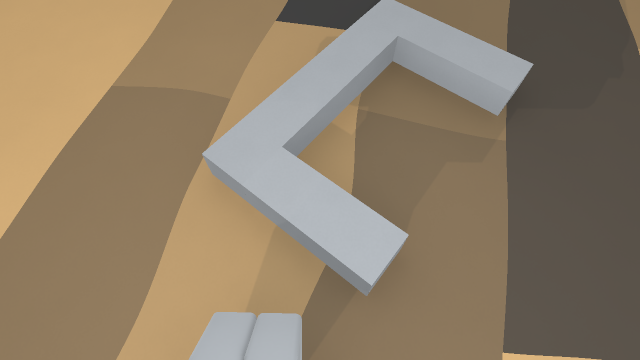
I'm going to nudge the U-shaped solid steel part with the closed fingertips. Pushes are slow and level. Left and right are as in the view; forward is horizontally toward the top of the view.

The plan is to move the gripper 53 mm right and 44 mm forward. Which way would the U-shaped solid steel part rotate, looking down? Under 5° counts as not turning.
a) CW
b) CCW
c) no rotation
b

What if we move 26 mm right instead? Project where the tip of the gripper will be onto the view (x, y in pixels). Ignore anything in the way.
[348, 347]

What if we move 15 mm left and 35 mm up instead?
[156, 332]
